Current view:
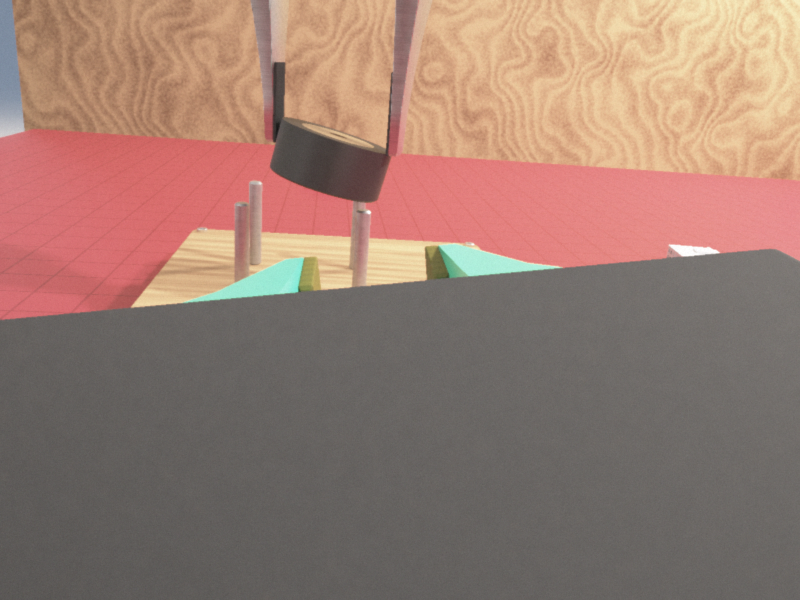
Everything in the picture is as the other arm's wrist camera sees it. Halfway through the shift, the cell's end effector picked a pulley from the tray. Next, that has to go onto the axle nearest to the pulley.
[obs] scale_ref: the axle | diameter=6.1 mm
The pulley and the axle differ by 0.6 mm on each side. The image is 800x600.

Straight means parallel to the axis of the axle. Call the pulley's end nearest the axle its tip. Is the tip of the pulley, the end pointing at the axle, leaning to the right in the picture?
No
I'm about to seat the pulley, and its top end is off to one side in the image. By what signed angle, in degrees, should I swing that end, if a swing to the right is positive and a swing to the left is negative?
-14°
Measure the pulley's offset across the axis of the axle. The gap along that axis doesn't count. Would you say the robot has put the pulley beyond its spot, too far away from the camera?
No
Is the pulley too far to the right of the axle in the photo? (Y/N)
N
